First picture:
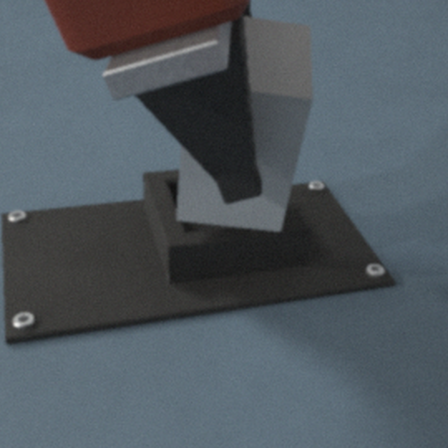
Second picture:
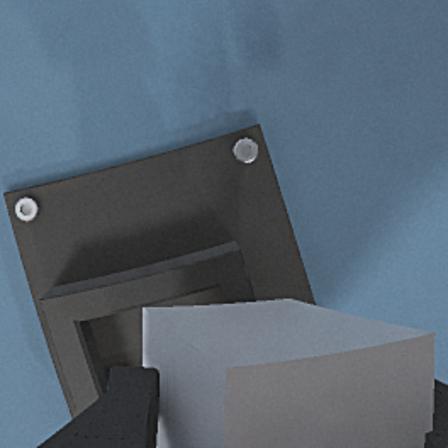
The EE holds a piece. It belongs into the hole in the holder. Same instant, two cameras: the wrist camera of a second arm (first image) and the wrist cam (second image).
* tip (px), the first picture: [231, 188]
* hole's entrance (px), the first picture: [223, 199]
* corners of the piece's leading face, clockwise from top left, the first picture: [185, 148], [281, 159], [280, 231], [176, 220]
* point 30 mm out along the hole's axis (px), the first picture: [226, 118]
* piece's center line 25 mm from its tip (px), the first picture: [240, 129]
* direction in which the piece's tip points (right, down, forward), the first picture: [-0.16, 0.60, 0.78]
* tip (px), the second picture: [218, 374]
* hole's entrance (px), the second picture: [167, 369]
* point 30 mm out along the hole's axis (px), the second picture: [163, 419]
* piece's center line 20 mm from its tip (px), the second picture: [253, 400]
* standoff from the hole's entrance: 10.9 mm
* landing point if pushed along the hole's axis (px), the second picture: [216, 359]
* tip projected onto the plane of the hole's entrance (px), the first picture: [230, 217]
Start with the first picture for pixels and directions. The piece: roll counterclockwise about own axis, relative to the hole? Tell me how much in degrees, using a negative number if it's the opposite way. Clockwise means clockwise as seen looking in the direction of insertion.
-17
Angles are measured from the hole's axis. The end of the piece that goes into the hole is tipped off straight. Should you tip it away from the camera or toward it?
toward
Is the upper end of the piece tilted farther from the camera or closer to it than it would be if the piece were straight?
closer
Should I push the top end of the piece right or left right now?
Left
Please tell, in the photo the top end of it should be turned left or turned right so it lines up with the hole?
left
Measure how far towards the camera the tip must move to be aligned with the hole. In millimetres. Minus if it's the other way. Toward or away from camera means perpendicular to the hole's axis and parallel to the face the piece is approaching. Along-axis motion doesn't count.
-10.9
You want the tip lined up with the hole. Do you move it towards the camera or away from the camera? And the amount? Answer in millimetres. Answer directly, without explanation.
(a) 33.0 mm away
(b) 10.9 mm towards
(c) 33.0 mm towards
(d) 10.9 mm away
d
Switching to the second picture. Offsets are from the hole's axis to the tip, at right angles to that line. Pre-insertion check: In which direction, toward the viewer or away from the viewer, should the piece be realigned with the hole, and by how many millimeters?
Away from the viewer, 2.2 mm
